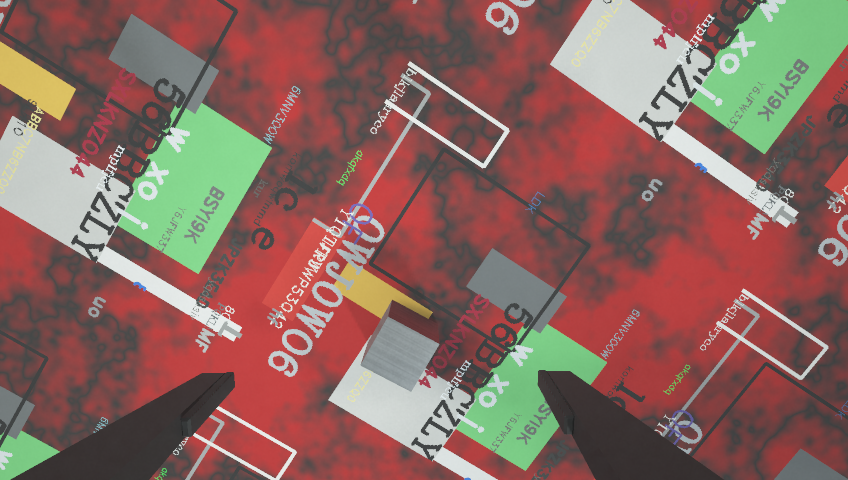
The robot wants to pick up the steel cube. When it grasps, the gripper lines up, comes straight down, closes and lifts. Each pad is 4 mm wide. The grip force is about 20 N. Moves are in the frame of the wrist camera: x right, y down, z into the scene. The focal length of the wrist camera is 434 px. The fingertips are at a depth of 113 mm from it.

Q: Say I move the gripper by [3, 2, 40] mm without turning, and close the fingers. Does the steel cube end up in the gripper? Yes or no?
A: Yes

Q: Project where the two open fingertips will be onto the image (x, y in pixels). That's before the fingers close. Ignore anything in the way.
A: [292, 347] and [515, 345]

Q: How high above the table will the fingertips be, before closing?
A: 16 mm
